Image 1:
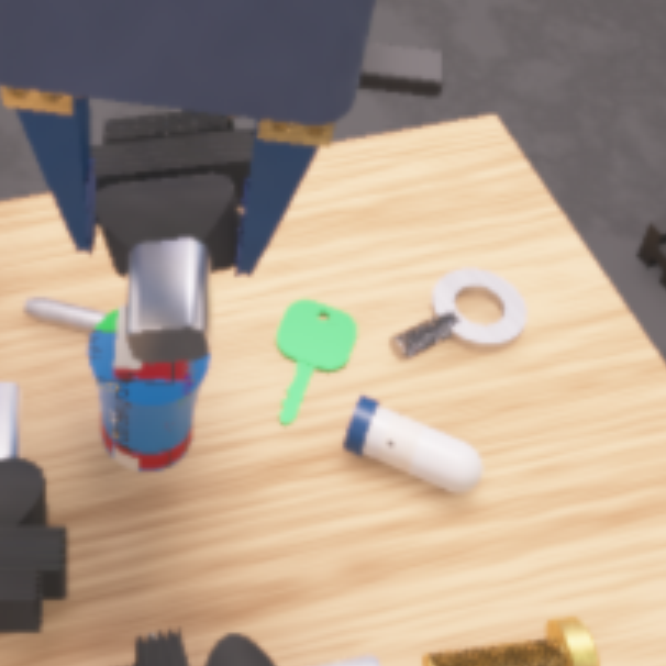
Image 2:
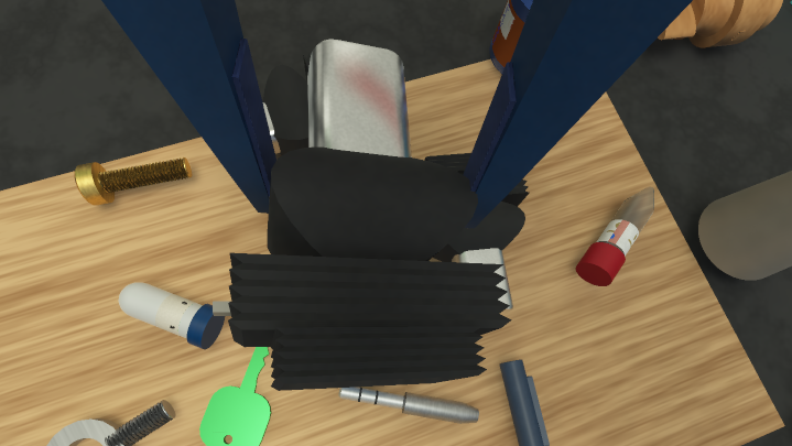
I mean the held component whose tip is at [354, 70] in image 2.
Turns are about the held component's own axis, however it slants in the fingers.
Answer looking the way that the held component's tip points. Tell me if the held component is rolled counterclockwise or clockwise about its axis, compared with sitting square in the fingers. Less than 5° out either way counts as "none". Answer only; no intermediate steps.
clockwise
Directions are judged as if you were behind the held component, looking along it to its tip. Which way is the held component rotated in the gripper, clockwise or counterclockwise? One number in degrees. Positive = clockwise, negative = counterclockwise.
13
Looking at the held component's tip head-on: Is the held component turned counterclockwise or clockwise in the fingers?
counterclockwise
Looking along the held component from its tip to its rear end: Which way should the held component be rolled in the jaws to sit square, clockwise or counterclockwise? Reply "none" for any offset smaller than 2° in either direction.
clockwise
